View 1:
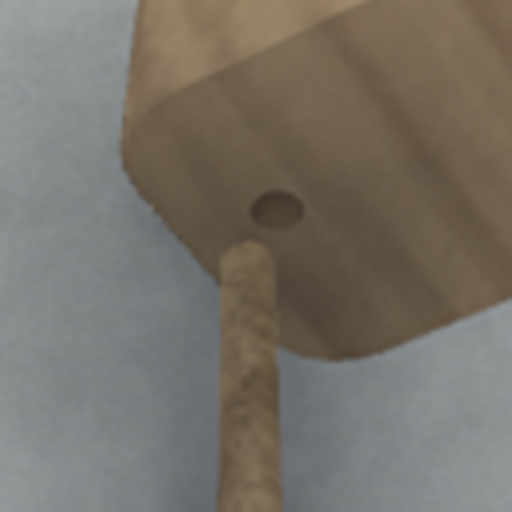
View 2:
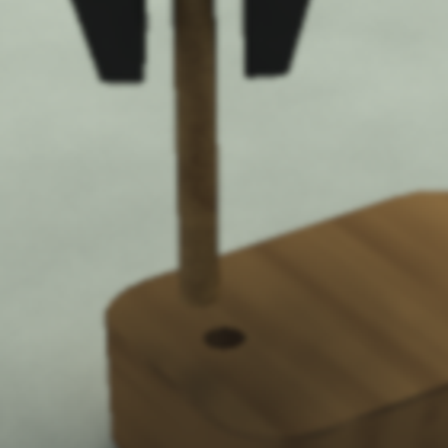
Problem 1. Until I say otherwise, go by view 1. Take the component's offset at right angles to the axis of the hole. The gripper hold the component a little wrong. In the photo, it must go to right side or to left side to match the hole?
Right side
